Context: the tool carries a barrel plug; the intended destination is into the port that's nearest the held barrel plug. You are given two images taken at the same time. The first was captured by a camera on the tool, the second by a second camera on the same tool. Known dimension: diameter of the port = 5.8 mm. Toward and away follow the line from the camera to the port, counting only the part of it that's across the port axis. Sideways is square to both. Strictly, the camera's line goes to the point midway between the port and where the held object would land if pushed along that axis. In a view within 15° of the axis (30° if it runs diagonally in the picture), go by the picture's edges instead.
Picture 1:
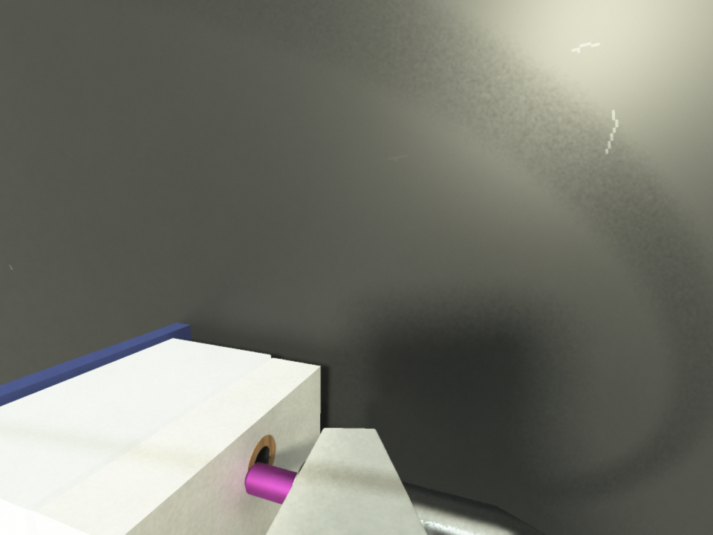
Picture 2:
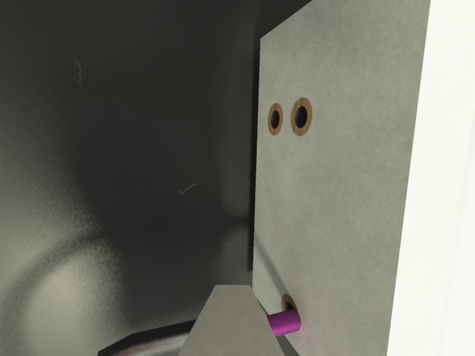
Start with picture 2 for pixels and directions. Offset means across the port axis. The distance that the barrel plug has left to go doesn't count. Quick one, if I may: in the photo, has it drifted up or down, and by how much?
Down, 2.2 mm
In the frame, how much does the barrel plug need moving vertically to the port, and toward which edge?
2.2 mm, toward the top edge
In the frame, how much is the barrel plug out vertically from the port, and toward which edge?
2.2 mm, toward the bottom edge
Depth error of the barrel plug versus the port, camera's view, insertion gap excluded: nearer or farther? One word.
nearer
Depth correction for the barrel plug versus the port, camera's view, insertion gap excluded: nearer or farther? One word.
farther
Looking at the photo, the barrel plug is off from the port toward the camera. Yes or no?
Yes
